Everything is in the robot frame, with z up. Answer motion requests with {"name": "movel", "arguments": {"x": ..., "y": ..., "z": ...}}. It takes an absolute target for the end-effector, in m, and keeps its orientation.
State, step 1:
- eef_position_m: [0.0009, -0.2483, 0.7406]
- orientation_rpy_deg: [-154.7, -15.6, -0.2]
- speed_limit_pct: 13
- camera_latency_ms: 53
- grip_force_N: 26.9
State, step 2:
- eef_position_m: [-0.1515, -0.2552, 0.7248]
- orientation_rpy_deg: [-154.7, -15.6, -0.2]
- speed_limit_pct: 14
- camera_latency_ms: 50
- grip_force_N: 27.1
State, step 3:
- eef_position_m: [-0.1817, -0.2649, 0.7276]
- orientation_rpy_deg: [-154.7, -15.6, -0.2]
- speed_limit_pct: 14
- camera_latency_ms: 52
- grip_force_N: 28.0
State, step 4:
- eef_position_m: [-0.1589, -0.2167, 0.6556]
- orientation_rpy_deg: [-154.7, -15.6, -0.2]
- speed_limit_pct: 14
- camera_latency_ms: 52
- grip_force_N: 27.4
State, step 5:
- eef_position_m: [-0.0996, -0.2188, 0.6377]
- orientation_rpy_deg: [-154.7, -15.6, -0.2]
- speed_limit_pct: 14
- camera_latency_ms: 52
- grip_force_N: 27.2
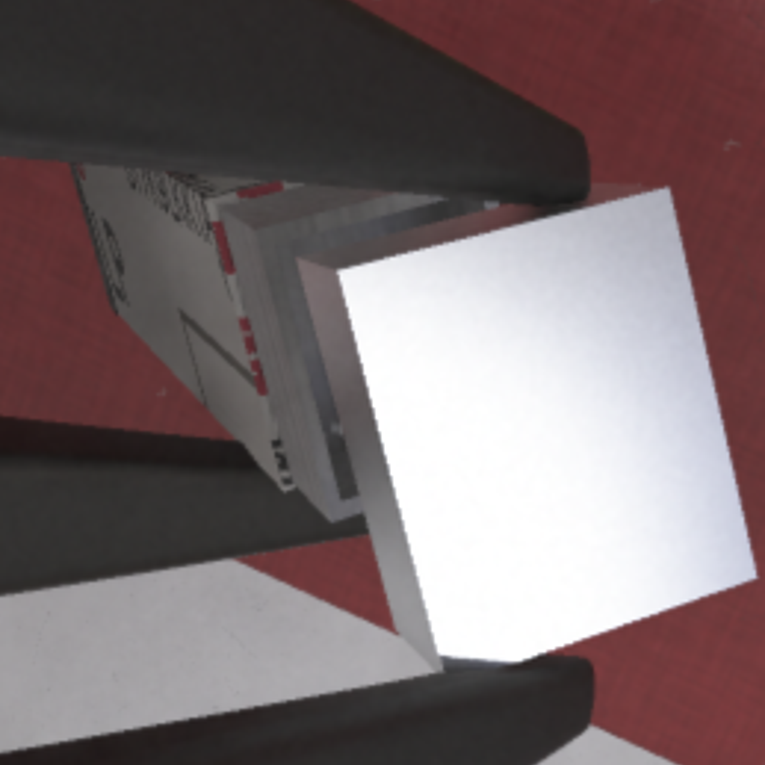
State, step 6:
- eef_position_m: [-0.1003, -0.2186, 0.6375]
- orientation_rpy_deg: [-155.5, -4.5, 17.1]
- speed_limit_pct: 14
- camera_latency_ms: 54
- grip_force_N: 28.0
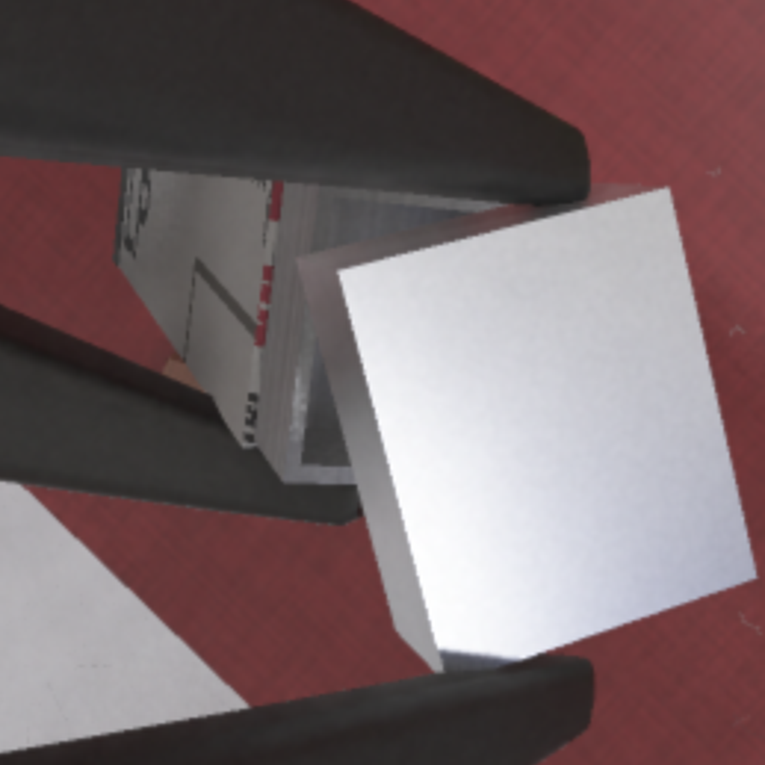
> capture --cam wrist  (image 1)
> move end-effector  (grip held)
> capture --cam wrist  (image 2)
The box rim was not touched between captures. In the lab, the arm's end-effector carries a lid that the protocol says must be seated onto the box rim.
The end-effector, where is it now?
[-0.1003, -0.2186, 0.6375]
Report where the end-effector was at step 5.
[-0.0996, -0.2188, 0.6377]
